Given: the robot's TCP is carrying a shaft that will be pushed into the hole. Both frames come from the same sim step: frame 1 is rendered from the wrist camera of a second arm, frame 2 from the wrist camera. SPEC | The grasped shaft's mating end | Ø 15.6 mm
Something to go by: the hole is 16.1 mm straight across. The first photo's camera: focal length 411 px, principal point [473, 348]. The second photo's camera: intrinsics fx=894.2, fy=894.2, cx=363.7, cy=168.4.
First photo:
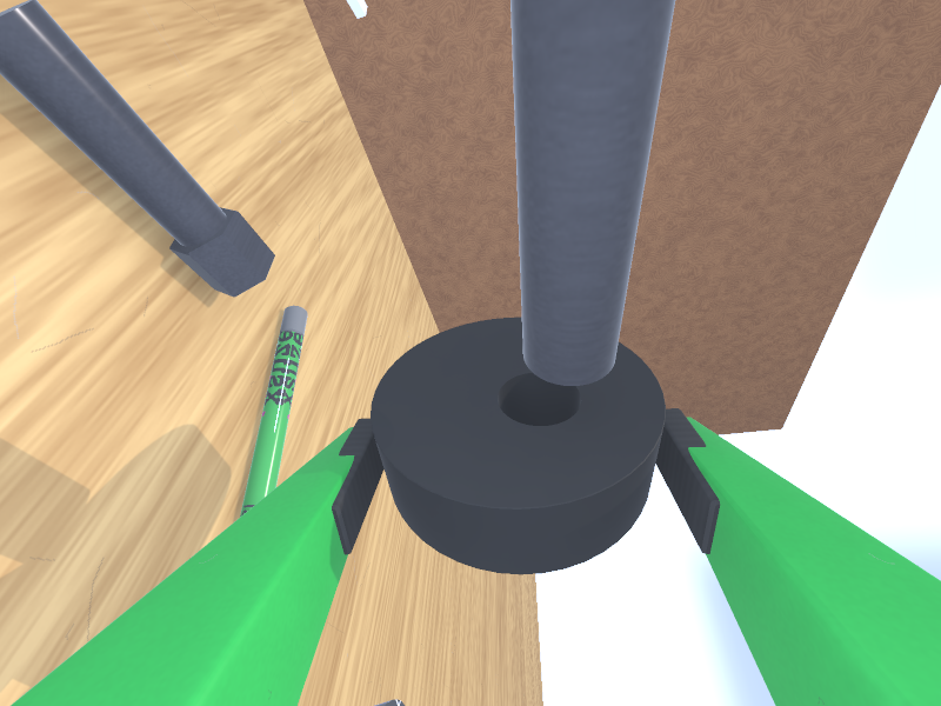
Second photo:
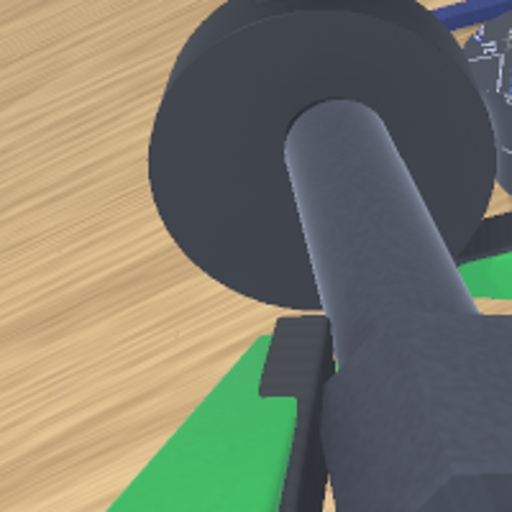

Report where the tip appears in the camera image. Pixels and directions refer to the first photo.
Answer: [568, 353]
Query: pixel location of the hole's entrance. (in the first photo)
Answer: [538, 397]
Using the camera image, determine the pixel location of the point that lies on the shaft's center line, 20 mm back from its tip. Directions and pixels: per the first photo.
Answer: [574, 248]
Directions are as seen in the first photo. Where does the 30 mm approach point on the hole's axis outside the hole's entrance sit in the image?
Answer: [538, 247]
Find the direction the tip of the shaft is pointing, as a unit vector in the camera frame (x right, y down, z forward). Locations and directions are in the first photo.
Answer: [0.11, 0.74, 0.66]
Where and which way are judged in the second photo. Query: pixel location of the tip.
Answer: [337, 148]
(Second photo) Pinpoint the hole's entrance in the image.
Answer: [333, 143]
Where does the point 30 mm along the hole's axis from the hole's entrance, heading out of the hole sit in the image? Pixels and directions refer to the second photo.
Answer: [338, 251]
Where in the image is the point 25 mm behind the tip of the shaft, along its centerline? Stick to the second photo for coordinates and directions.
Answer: [370, 236]
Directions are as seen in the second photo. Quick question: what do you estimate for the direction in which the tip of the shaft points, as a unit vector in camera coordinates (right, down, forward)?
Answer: [-0.19, -0.46, 0.87]
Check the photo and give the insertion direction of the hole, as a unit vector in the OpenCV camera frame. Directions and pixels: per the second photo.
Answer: [-0.05, -0.50, 0.86]
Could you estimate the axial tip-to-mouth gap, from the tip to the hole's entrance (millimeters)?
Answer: 11.7
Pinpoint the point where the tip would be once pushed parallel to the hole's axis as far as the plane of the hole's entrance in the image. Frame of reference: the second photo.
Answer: [335, 112]
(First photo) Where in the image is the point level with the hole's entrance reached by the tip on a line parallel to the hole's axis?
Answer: [566, 404]
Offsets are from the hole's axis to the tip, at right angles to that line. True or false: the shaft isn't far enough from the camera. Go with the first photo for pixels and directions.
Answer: True
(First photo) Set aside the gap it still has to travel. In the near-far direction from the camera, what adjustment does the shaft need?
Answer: Move it farther from the camera.
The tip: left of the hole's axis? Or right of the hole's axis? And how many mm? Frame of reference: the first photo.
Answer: 5.2 mm right
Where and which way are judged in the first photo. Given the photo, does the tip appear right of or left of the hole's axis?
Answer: right
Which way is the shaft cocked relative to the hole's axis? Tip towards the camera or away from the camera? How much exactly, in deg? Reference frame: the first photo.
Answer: 8.5 degrees away
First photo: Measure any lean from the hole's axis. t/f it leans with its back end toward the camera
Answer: true
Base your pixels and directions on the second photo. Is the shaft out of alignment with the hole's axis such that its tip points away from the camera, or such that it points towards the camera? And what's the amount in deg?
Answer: 2.4 degrees away
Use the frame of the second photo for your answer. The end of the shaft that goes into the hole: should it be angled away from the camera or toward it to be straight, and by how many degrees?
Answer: Toward the camera, 2.4°
